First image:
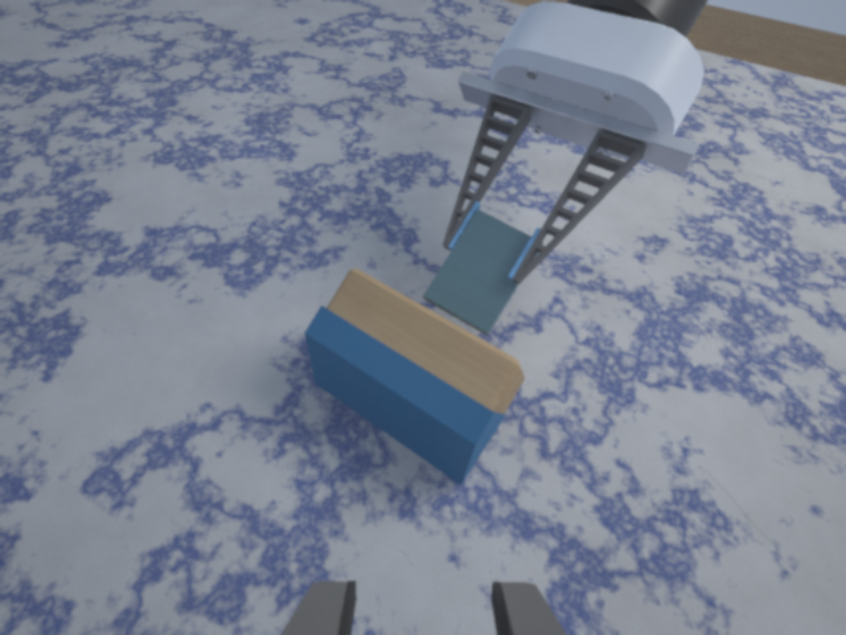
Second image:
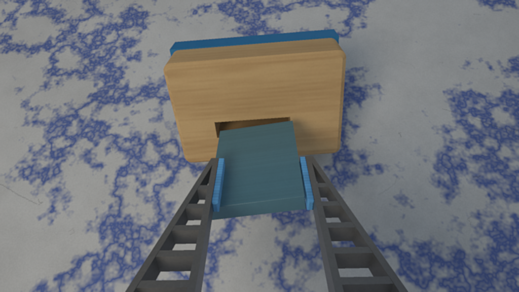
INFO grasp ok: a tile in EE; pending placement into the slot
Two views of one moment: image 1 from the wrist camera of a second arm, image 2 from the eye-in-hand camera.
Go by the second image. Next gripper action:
Swing the tile's rear end 3 deg closer to the camera, pivoting on its leading end. Roll it 5 deg clockwise, as seen from its rear end. Shift the tile 2.0 mm left and 1.3 mm farther from the camera. Then guide it straight in.
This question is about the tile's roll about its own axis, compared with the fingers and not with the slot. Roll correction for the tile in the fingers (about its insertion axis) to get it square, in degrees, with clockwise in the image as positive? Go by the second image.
9°
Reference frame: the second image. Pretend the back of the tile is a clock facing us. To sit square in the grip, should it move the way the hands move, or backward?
It should move the way the hands move, 9°.
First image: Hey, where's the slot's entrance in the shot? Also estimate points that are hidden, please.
[452, 329]
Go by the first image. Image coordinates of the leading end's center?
[454, 316]
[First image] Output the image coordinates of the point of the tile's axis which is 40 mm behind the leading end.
[501, 241]
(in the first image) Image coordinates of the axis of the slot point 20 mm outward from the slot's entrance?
[475, 291]
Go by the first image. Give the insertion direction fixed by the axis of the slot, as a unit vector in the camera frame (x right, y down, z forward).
[-0.52, 0.85, -0.06]
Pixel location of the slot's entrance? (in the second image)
[252, 127]
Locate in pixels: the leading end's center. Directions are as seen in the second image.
[257, 131]
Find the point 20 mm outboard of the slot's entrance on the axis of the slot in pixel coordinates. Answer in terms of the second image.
[252, 151]
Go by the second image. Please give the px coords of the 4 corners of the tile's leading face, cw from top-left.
[220, 130], [292, 120], [294, 132], [223, 142]
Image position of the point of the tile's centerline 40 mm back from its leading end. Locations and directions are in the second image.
[256, 193]
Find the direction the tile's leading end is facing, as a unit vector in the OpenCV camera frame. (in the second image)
[0.00, -0.59, 0.81]
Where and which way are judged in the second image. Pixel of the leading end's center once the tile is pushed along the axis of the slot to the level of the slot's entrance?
[257, 125]
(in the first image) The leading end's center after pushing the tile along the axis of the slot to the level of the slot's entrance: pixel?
[448, 327]
